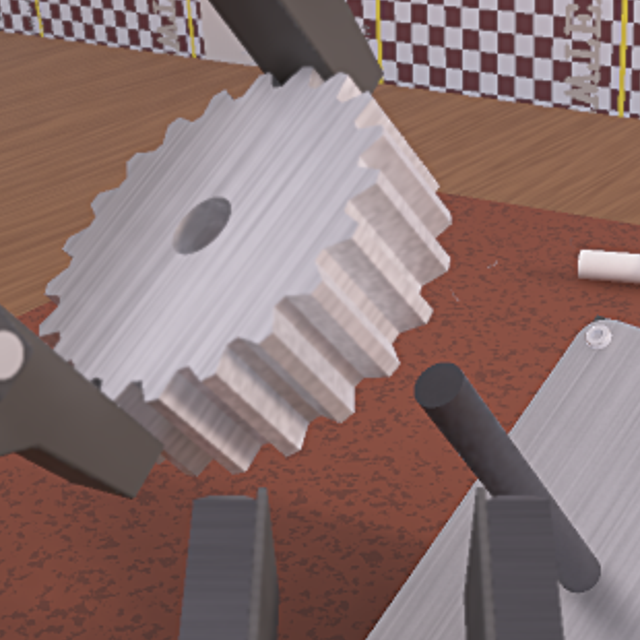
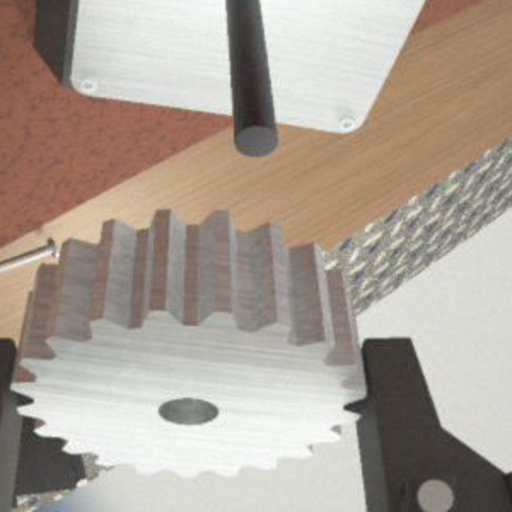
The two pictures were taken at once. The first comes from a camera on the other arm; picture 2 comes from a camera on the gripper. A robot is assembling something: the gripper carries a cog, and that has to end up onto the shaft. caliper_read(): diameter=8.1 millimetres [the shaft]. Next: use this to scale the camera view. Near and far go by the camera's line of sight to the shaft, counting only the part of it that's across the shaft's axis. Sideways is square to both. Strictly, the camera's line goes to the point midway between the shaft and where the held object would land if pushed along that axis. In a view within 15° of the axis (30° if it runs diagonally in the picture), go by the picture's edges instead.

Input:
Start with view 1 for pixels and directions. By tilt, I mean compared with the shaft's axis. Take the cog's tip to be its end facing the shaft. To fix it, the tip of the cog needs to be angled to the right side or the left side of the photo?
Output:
It needs to be angled to the left side.
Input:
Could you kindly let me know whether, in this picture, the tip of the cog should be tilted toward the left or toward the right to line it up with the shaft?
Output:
The tip should be tilted toward the left.
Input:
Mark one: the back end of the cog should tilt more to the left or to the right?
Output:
right
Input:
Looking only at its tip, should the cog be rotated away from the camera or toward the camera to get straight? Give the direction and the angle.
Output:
Away from the camera, 3.7°
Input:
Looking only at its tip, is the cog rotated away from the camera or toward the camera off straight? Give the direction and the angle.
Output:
Toward the camera, 3.7°
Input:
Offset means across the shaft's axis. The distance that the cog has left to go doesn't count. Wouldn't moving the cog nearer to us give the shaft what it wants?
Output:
No
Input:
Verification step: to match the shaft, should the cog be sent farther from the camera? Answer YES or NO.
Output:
YES
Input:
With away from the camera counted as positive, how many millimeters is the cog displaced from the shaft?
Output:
-6.7 mm
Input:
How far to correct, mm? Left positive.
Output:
-10.1 mm
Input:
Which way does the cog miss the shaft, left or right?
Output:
left
